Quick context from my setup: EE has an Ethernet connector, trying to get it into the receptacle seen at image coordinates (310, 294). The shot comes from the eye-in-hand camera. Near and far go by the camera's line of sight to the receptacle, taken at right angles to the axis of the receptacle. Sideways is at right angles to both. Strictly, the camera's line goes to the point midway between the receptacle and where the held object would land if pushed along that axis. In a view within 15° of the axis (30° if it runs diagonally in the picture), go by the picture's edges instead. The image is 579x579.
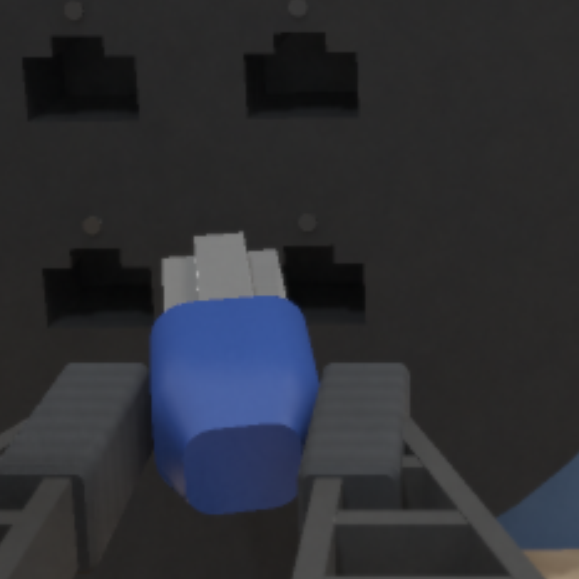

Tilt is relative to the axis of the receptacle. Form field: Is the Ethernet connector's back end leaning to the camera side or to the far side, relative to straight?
The back end leans 4° to the far side.
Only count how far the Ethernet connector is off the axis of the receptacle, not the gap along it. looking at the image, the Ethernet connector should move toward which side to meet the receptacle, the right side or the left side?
the right side
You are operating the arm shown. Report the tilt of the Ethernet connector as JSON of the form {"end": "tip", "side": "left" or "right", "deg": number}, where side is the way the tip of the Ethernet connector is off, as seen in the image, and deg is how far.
{"end": "tip", "side": "left", "deg": 15}
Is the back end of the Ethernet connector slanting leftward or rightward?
It slants rightward.
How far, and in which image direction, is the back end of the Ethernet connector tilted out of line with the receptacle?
15° to the right
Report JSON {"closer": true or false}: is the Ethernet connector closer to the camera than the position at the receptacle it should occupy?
{"closer": true}
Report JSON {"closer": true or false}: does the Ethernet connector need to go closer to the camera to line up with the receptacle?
{"closer": false}
